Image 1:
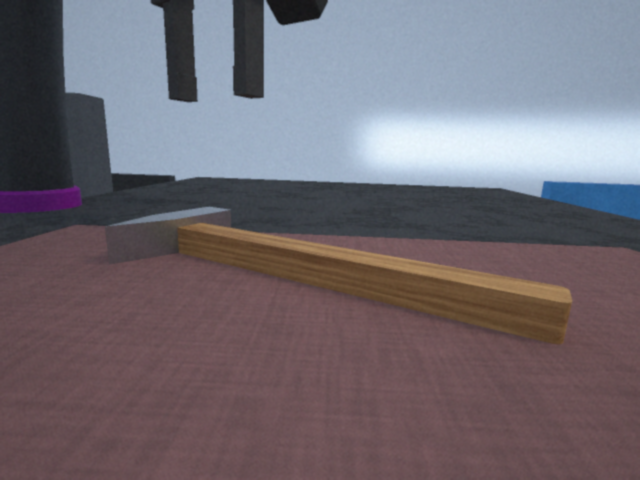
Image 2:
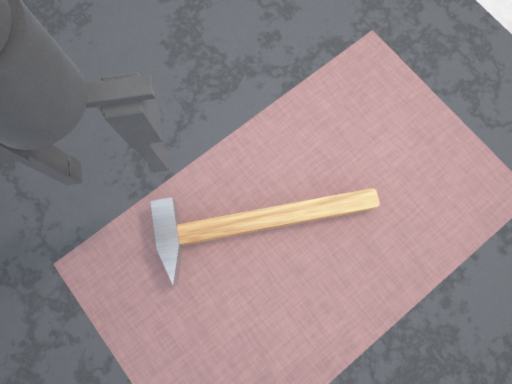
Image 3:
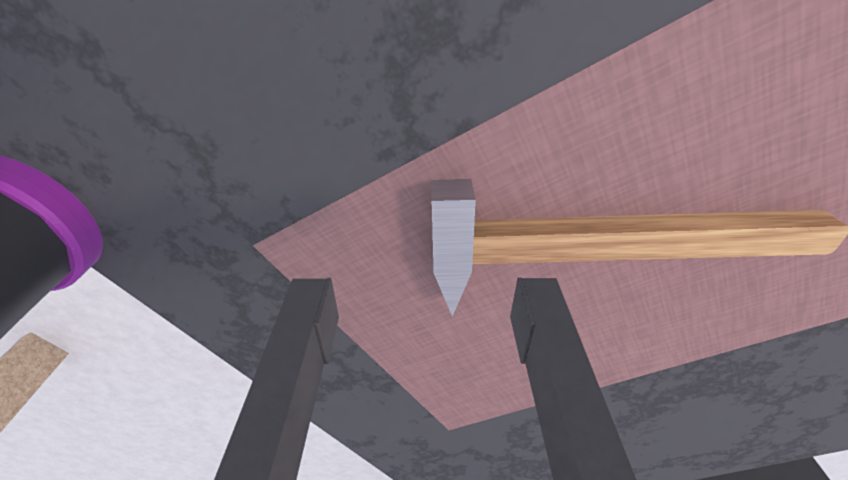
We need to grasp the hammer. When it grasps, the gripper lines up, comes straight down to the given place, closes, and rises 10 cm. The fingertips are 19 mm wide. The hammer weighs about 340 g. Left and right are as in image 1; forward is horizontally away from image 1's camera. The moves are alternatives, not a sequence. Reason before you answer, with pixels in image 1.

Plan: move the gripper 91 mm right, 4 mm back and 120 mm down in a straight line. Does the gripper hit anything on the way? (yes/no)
Path of the gripper's tip: [214, 98] to [325, 252]
Height above the table: 106 mm to -14 mm
After 133 mm, a finger hits the table at [351, 239].
Answer: yes

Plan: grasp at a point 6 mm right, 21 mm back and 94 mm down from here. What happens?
Open fingertips: [192, 218] and [246, 228]
Their height above the table: 12 mm
Way in: clear.
The fingers overlap it by 11 mm from their tips.
Width at the pads: 22 mm
Once gripped, the pads press on it head-on.
Weight: about 340 g
Center of mass: [198, 234], 36 mm horizontally from the middle of where it's gripped
The pads can hold that.
Answer: It's held firmly, and lifts cleanly.

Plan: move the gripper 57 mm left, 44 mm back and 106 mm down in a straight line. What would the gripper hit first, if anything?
Path of the gripper's tip: [214, 98] to [124, 242]
Height above the table: 106 mm to 0 mm
After 101 mm, a finger hits the hammer at [169, 215].
Answer: The hammer
